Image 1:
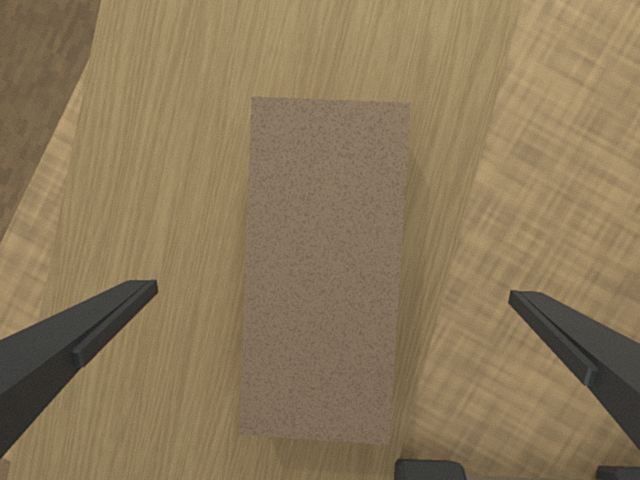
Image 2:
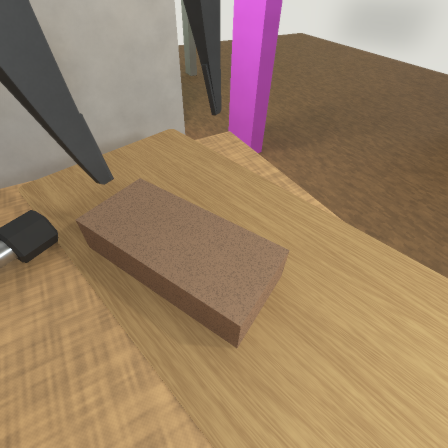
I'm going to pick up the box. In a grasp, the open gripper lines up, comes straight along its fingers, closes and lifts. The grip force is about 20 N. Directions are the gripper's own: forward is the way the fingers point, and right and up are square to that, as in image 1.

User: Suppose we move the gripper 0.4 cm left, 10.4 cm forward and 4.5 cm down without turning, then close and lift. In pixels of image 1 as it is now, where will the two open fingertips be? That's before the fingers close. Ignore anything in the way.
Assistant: (236, 278) and (412, 283)

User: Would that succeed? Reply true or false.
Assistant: true

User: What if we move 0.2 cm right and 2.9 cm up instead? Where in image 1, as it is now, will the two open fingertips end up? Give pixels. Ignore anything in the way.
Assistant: (154, 193) and (535, 201)
